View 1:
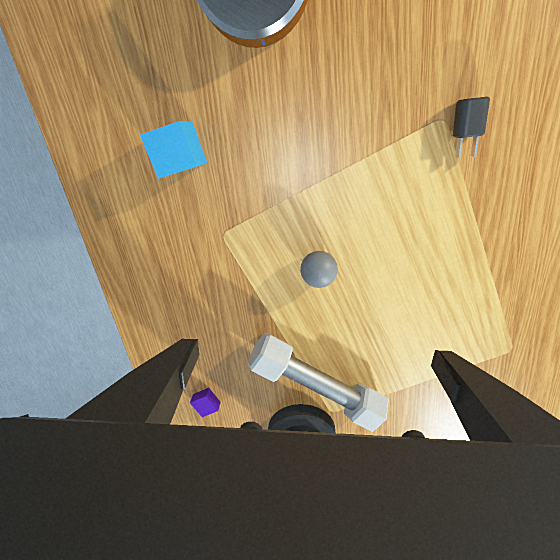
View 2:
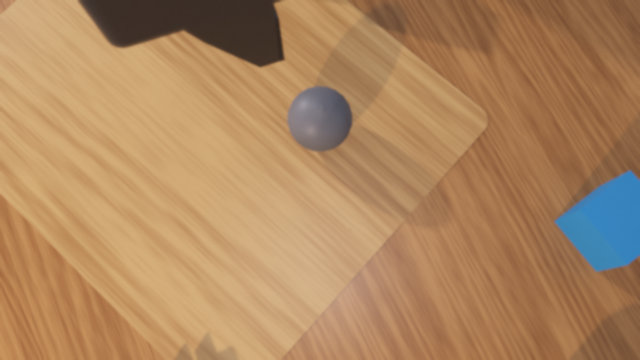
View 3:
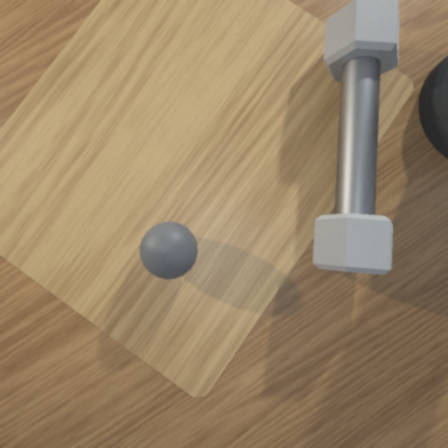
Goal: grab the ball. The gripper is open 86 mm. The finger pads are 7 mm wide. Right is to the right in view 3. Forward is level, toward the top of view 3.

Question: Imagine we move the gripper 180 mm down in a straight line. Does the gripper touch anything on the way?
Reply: No
